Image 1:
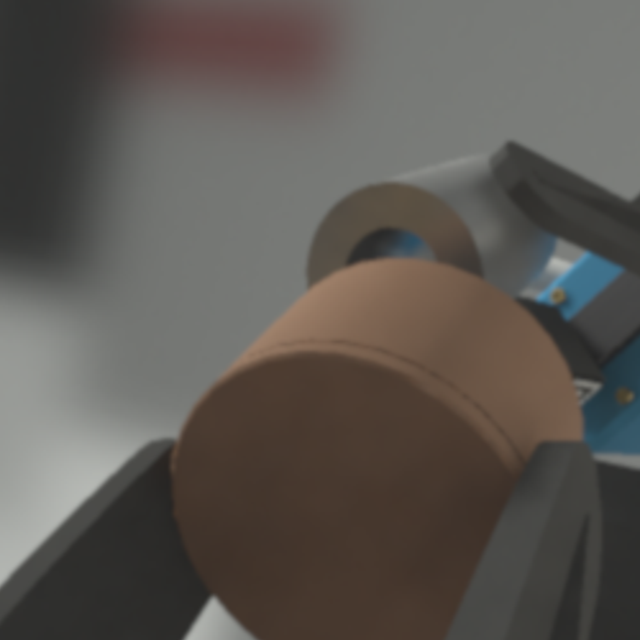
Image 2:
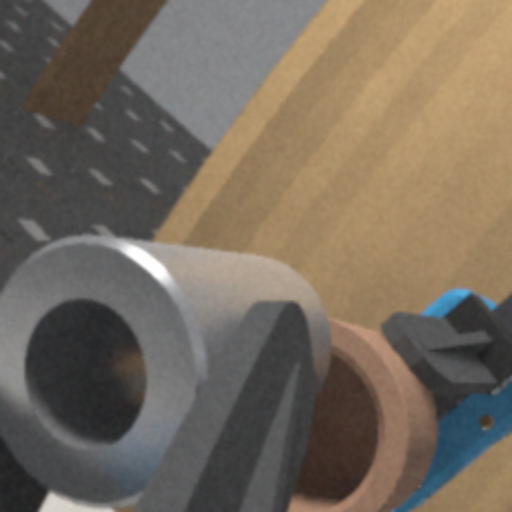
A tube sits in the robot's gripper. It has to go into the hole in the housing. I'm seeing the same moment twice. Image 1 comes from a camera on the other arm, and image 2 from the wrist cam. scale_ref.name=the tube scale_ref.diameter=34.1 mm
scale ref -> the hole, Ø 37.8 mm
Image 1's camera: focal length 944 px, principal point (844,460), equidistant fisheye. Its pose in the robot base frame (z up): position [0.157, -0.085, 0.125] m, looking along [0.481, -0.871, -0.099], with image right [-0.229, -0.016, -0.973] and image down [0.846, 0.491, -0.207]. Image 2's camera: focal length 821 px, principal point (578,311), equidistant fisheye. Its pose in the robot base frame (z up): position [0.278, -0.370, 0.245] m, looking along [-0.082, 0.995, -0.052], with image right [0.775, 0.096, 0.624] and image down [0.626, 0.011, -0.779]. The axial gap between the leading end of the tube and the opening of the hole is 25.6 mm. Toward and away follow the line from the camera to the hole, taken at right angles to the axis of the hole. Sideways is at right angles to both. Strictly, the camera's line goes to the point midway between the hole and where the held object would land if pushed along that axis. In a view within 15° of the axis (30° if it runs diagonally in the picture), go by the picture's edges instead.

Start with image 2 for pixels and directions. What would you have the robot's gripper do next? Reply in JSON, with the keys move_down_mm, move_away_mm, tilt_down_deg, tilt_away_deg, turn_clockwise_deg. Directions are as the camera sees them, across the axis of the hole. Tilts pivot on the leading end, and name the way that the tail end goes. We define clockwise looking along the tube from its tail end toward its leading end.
{"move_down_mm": 17.7, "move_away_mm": -0.5, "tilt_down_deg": -7, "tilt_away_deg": 5, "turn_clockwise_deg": 0}
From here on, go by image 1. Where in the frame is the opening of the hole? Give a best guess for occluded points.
(417,421)
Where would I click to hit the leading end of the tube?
(391,280)
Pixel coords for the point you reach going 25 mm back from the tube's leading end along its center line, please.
(437,254)
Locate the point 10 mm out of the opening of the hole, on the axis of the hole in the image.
(435,391)
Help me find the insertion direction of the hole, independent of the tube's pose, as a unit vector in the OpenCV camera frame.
[0.09, 0.51, -0.85]
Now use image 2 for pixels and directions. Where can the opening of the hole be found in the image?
(295,429)
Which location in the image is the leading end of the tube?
(248,343)
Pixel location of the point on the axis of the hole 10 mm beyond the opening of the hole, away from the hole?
(279,431)
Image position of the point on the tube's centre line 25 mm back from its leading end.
(198,352)
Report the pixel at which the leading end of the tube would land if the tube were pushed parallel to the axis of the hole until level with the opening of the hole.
(294,350)
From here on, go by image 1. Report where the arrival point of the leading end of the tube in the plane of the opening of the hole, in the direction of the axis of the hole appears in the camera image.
(337,340)
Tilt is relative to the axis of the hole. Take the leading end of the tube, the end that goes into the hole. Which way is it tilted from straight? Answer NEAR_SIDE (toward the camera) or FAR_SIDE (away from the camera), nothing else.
NEAR_SIDE
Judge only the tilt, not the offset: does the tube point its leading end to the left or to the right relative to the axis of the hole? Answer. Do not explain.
left
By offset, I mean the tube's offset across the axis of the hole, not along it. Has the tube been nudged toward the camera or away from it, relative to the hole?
Toward it
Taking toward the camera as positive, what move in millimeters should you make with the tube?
-2.4 mm
